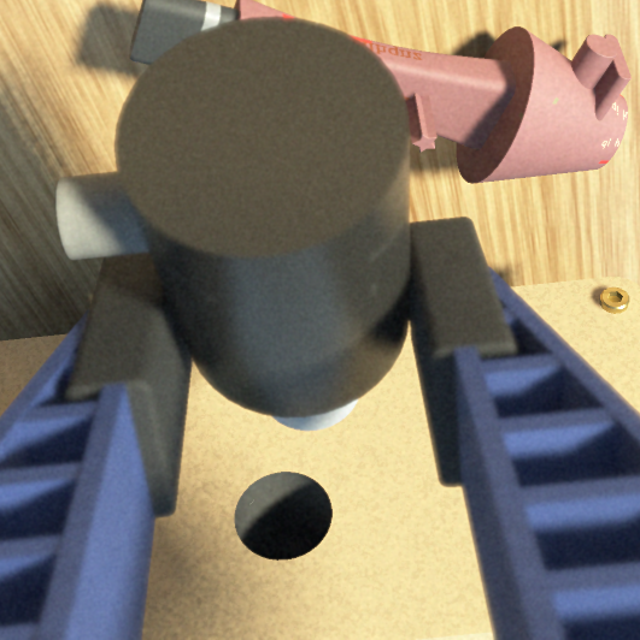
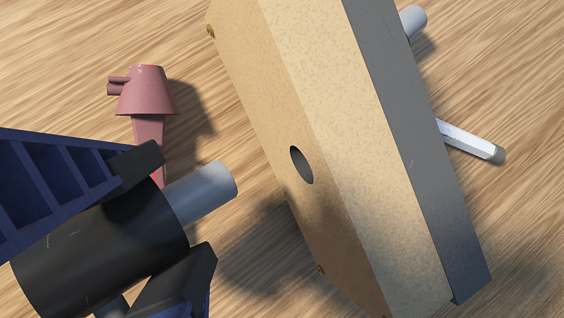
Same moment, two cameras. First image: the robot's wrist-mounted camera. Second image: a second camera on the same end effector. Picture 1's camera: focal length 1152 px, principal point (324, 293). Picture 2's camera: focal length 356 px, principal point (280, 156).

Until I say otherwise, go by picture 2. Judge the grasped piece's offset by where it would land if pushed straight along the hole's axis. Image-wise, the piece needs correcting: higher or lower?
Lower
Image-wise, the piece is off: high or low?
High
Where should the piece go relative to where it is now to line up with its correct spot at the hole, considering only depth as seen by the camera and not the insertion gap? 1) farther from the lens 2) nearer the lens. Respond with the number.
2
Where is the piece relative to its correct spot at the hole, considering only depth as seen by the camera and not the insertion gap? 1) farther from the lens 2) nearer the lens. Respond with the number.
1
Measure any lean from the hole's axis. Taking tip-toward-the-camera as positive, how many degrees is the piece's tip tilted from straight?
-10 degrees
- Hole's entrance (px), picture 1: (283, 514)
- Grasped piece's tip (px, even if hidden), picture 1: (310, 384)
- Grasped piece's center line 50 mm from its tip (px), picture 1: (269, 176)
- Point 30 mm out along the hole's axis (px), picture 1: (258, 402)
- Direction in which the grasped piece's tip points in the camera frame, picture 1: [0.07, 0.47, 0.88]
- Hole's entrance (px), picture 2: (301, 165)
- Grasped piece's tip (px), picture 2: (226, 178)
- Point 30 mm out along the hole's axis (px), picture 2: (220, 209)
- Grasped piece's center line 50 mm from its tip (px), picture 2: (67, 268)
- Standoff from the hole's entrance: 23.3 mm
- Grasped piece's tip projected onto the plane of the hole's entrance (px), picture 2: (286, 146)
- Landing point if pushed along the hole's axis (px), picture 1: (324, 471)
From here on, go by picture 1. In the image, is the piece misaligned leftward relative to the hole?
No
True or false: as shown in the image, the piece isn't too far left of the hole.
True
